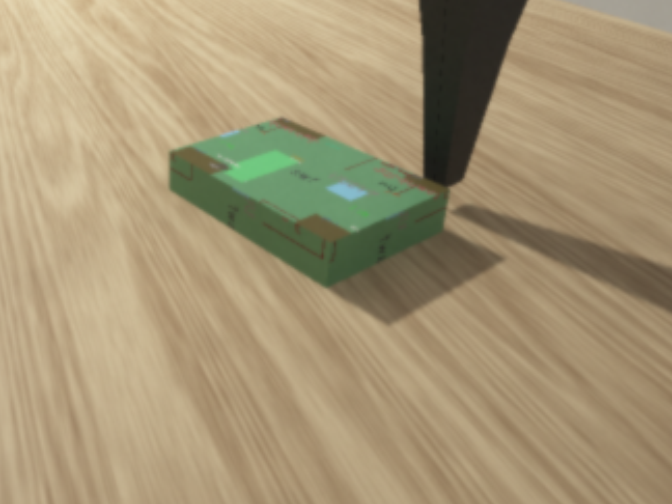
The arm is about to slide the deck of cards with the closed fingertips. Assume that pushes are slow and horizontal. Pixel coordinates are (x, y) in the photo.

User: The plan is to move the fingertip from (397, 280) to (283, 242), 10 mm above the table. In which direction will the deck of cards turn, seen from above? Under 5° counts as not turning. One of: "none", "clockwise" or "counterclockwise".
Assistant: clockwise
